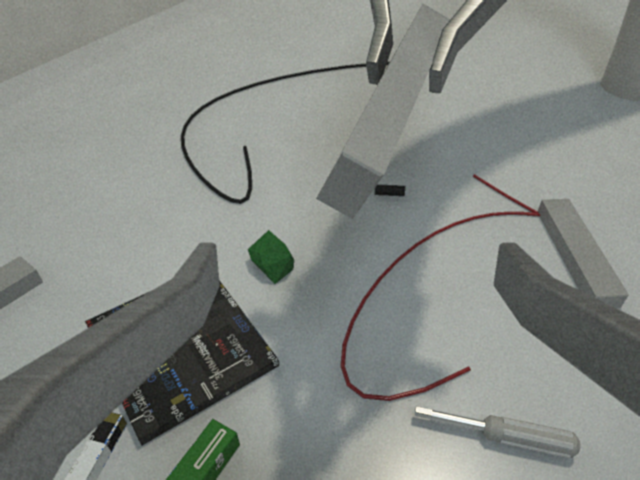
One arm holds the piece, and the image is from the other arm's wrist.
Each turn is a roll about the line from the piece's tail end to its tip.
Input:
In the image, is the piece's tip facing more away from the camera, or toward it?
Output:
Toward

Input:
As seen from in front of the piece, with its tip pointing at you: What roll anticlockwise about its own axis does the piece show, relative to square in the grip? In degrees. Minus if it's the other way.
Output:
-25.0

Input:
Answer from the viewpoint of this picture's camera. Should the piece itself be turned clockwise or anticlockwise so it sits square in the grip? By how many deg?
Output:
25.0° anticlockwise

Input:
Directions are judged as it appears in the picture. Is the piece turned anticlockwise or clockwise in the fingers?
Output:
Clockwise
